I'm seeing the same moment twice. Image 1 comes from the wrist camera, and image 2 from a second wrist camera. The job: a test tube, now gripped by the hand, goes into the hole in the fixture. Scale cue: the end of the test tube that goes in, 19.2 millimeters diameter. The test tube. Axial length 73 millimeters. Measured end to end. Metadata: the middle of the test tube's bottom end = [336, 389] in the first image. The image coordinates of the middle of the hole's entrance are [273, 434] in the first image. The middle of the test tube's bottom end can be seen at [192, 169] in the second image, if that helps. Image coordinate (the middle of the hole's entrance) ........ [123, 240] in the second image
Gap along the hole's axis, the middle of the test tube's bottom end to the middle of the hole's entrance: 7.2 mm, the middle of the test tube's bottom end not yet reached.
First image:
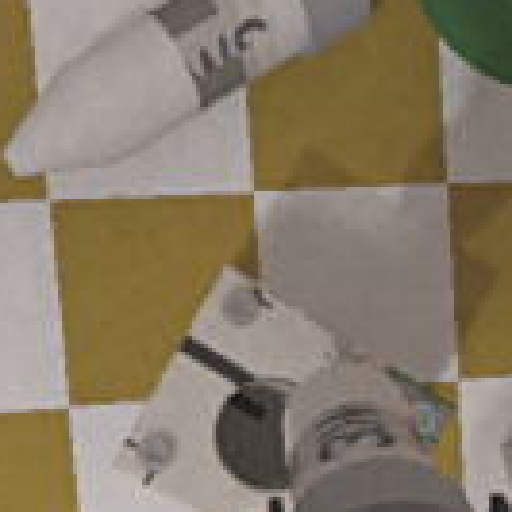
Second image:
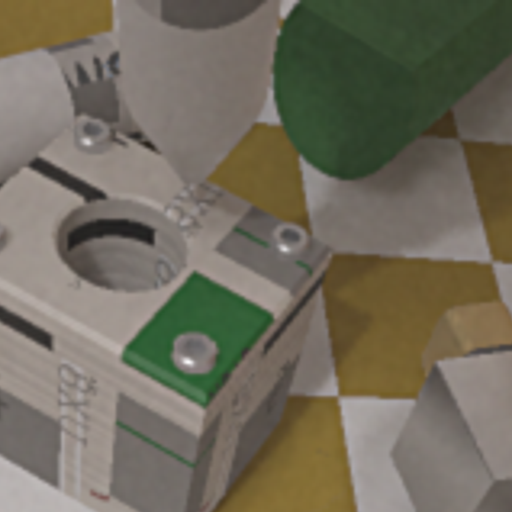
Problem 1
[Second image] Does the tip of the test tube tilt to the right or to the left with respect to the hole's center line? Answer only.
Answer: right

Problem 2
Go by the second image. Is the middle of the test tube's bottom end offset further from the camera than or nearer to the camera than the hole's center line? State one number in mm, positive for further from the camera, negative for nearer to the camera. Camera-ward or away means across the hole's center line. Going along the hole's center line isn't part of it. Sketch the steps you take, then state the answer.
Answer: Tip at [192, 169], hole at [123, 240]
Gap along the axis ≈ 7.2 mm
Pushed straight in, it lands at [186, 214]
Its miss has a component of 35.4 px further from the camera
Scale that way ≈ 4.56 px/mm
Offset = 35.4 / 4.56 = 7.8 mm
Answer: 7.8

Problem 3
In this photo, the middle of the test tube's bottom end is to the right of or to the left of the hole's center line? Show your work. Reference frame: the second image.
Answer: Tip at [192, 169], hole at [123, 240]
Gap along the axis ≈ 7.2 mm
Pushed straight in, it lands at [186, 214]
Its miss has a component of 60.4 px to the right
Scale that way ≈ 6.56 px/mm
Offset = 60.4 / 6.56 = 9.2 mm
Answer: right

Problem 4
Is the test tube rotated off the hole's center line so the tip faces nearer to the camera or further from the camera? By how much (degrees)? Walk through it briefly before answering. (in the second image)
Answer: If it were straight, the test tube would be seen about 56° from end-on
It's seen about 34° from end-on
Its tail end leans 56 - 34 = 22° nearer to the camera, so its tip points further from the camera
Answer: further, 22°
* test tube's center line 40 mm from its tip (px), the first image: [361, 481]
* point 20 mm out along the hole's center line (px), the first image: [292, 430]
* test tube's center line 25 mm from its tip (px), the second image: [197, 26]
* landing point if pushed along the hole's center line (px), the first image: [328, 392]

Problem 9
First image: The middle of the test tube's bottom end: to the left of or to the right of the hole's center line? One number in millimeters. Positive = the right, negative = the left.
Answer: 9.6

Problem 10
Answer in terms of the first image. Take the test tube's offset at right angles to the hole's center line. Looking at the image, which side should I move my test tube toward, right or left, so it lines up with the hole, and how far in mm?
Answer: Left, 9.6 mm

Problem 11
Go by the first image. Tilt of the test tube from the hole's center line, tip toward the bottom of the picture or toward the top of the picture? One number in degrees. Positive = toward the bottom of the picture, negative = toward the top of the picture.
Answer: -22

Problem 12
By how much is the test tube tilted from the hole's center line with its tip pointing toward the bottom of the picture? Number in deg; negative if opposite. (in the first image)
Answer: -22
